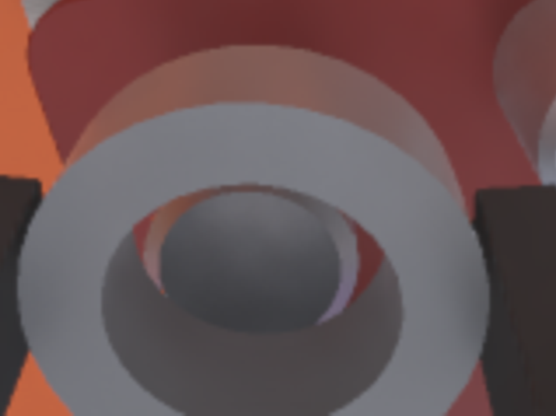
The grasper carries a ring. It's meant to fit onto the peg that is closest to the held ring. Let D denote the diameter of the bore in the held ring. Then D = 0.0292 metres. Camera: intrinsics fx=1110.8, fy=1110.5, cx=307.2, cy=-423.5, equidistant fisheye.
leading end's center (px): [260, 229]
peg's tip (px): [249, 271]
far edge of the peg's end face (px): [240, 344]
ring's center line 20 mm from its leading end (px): [251, 310]
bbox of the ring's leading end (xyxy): [61, 45, 460, 388]
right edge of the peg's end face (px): [340, 280]
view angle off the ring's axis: 25 degrees
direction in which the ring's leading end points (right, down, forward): [0.00, 0.15, 0.99]
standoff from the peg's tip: 2.3 mm
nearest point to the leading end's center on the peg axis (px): [248, 279]
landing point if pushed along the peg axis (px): [261, 221]
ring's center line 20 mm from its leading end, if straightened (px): [251, 310]
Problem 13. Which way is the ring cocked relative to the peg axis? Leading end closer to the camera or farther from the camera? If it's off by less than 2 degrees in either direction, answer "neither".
neither
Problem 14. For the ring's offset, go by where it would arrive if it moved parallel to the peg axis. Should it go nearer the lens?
No
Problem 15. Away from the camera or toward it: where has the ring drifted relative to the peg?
Toward it
